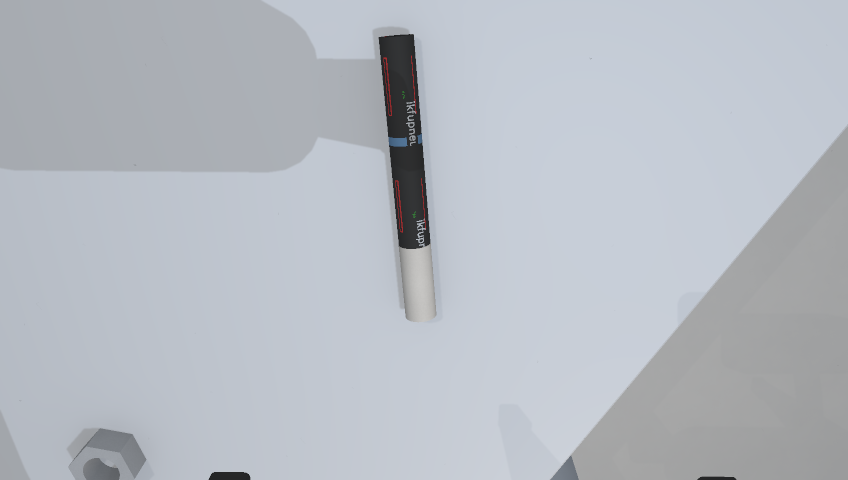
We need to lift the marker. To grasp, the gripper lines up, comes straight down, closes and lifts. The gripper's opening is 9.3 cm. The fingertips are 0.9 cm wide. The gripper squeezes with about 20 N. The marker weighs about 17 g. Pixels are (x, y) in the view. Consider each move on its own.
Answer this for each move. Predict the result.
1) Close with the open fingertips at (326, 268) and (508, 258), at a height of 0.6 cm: It's held firmly, and lifts cleanly.
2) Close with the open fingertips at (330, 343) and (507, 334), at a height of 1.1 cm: The fingers miss it, and close on air.
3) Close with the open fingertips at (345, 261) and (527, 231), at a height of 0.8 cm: It's held firmly, and lifts cleanly.
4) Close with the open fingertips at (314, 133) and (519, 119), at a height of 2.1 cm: The fingers miss it, and close on air.
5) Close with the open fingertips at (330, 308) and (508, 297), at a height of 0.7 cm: It's held firmly, and lifts cleanly.
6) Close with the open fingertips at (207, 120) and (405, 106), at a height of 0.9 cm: A finger hits the marker on the way in.
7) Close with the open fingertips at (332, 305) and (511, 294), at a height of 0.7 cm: It's held firmly, and lifts cleanly.
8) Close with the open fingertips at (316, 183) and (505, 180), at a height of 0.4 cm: It's held firmly, and lifts cleanly.
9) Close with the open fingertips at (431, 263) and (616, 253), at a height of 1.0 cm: A finger hits the marker on the way in.
